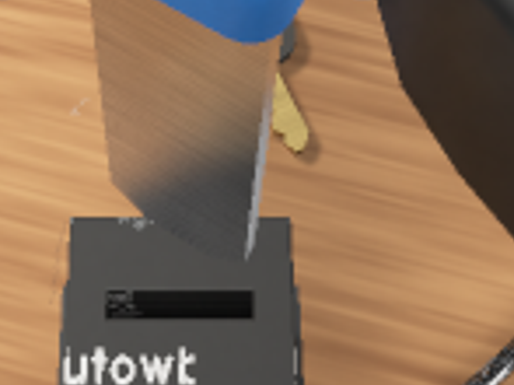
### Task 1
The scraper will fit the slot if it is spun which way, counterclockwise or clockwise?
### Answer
counterclockwise
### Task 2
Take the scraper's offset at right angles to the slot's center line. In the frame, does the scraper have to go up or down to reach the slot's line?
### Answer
It has to go down in the frame.
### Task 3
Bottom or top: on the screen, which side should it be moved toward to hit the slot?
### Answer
bottom
